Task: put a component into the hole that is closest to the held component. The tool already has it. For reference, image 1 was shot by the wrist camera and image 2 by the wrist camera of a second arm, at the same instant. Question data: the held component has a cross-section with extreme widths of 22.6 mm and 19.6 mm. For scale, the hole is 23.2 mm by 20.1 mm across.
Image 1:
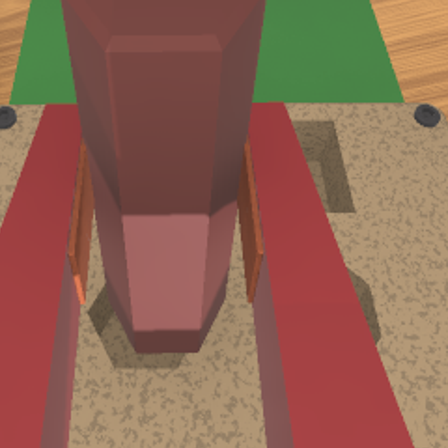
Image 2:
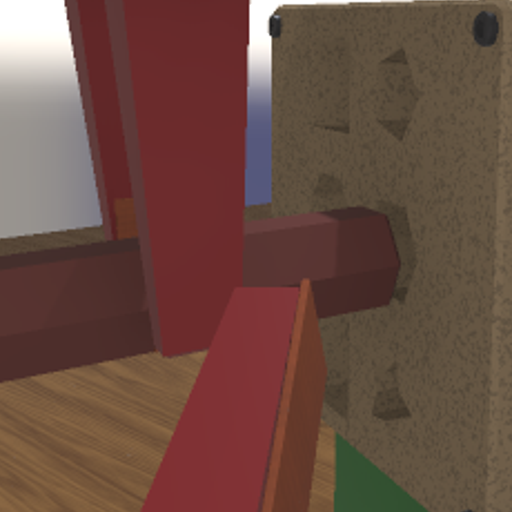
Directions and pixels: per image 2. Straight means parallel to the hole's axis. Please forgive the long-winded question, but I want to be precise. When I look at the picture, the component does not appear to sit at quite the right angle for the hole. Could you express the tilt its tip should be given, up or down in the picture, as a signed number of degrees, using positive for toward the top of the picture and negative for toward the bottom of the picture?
-4°
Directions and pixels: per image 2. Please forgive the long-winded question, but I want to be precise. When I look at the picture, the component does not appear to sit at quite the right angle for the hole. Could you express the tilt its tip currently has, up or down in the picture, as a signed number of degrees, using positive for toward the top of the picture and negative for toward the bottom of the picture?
+4°
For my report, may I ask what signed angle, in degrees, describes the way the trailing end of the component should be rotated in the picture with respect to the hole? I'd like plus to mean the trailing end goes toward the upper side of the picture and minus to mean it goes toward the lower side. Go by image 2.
+4°
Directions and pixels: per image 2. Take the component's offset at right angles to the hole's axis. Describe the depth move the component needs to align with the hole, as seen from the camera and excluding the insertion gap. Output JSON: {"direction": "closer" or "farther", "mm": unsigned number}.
{"direction": "closer", "mm": 4.1}
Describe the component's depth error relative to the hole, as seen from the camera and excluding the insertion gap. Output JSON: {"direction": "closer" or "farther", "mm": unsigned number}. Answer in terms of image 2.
{"direction": "farther", "mm": 4.1}
